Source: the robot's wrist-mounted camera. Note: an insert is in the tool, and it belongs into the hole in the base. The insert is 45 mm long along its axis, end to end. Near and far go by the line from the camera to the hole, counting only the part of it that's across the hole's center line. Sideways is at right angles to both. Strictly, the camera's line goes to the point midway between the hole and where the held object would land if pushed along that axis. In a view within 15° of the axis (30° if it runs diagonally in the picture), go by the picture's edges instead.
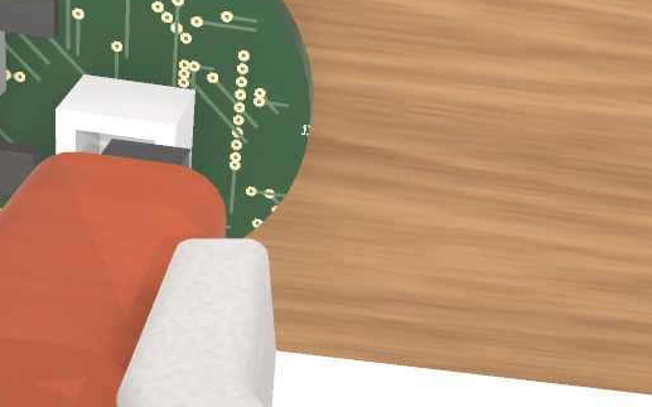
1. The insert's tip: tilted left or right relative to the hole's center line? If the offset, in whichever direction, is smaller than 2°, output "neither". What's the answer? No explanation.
neither
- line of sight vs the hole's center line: 33°
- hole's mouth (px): [114, 169]

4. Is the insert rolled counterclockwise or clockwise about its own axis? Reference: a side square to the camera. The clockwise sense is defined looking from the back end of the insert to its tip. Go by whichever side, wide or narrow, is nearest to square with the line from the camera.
counterclockwise
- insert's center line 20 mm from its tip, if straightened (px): [105, 261]
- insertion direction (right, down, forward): [0.01, -0.42, 0.91]
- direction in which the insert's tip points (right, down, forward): [0.03, -0.41, 0.91]
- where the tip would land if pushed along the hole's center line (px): [158, 163]
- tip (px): [151, 175]

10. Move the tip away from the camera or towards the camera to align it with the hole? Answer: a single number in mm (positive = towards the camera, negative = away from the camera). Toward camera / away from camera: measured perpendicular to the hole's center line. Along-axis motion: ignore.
-3.9

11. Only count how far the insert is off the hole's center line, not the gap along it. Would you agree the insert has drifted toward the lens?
Yes

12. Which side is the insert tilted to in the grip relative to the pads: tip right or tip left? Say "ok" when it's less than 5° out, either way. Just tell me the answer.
ok

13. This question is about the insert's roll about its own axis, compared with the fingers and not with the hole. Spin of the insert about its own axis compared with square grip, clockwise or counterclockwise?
clockwise
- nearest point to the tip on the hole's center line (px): [107, 181]
